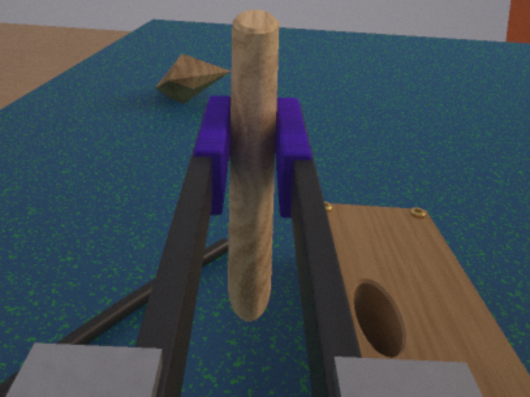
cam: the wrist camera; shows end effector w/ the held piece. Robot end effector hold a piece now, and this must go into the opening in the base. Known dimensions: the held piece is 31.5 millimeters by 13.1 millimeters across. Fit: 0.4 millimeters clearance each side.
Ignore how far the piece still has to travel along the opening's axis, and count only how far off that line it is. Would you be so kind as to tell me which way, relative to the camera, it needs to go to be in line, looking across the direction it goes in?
Away from the camera

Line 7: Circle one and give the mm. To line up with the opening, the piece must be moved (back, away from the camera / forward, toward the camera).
Back, away from the camera, 17 mm

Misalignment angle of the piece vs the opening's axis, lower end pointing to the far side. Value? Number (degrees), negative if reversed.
2

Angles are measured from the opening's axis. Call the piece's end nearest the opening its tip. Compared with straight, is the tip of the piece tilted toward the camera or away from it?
The tip is tilted 2° away from the camera.

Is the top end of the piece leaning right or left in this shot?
Left.

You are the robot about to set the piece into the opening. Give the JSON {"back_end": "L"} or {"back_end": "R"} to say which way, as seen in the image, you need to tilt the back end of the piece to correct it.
{"back_end": "R"}

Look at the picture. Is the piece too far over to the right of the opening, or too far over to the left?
left

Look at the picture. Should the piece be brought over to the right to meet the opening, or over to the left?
right

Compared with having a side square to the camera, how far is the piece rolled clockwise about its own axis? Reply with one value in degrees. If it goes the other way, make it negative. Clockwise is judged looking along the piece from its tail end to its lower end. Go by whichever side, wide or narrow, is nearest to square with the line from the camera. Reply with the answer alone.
0

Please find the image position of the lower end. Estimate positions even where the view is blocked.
x=249, y=284

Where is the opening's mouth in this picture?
x=377, y=313

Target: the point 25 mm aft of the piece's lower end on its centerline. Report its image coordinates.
x=251, y=208

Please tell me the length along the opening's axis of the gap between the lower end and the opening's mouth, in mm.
15

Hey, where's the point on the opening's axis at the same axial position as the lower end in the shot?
x=381, y=272

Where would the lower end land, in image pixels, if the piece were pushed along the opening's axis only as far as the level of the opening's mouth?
x=246, y=327

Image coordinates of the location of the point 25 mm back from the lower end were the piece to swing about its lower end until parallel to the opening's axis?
x=253, y=207
